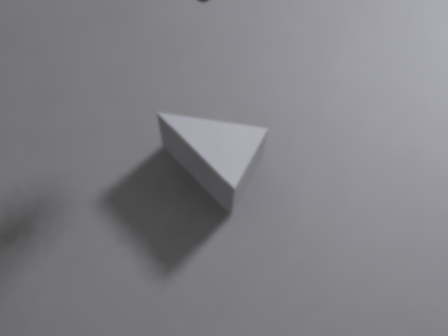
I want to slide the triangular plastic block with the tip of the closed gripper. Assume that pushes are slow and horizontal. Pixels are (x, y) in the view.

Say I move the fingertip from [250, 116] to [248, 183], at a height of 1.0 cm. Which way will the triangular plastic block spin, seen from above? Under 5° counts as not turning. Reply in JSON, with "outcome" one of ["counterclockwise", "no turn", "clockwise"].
{"outcome": "clockwise"}

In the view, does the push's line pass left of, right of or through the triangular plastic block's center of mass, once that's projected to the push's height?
Right of it

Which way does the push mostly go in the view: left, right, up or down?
down
